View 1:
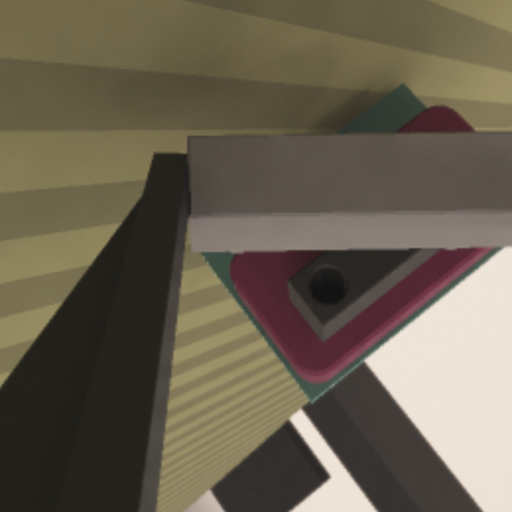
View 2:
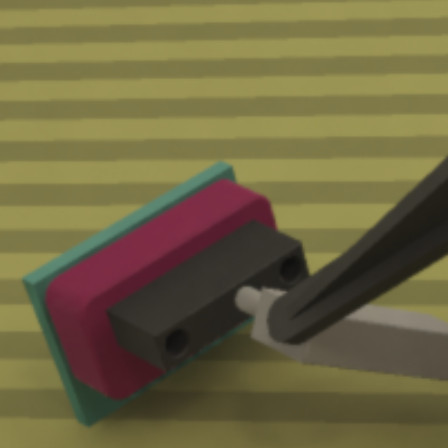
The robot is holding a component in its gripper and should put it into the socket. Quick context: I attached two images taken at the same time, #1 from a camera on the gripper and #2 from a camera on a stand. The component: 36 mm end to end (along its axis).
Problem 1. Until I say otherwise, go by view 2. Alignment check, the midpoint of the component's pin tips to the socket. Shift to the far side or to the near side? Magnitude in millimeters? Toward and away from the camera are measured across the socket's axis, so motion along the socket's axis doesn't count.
Near side, 10.6 mm
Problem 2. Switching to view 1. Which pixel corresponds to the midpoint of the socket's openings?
(405, 224)
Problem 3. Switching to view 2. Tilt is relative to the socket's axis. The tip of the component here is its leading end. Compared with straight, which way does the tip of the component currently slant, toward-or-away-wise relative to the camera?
Away from the camera
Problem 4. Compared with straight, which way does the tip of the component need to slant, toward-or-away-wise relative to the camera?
Toward the camera
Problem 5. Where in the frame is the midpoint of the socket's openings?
(235, 306)
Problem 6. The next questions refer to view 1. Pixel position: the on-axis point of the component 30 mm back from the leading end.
(369, 185)
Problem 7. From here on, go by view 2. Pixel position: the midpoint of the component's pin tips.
(305, 306)
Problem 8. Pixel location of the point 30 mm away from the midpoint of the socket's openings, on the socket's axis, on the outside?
(316, 346)
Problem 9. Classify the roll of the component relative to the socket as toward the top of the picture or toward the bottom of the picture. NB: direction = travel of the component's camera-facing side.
Up
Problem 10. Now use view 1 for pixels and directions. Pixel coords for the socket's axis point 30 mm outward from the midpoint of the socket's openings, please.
(422, 171)
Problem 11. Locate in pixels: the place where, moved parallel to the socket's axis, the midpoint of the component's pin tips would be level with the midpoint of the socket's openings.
(340, 251)
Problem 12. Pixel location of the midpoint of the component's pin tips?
(342, 236)
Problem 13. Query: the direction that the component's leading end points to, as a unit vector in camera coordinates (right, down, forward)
[0.00, 0.38, 0.92]
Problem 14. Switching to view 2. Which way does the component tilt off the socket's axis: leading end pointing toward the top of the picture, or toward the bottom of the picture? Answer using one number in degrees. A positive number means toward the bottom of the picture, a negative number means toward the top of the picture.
0
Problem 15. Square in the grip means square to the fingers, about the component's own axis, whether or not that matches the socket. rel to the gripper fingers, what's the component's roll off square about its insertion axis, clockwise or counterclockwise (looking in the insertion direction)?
counterclockwise
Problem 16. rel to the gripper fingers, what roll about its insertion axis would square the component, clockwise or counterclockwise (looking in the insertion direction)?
clockwise
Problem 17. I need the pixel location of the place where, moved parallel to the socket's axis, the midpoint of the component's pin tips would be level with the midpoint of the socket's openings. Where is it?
(277, 293)
